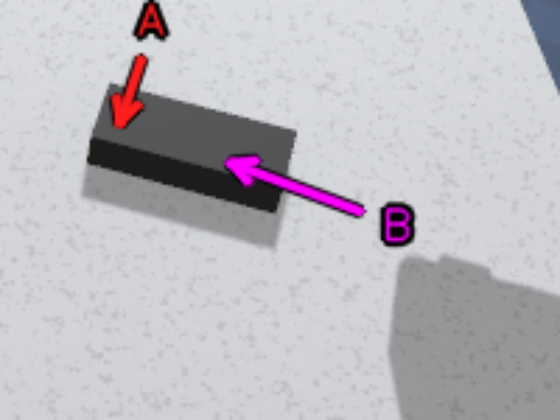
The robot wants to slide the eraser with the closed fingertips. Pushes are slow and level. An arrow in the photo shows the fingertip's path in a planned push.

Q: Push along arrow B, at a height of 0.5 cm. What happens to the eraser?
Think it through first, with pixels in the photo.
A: The push goes from [359, 211] to [231, 163].
In the photo, it goes mostly left.
The center of mass is at [191, 147].
The push's line passes through the center of mass.
Pushing left, through the center of mass, slides it with almost no turn.
Answer: It slides along with almost no turn.
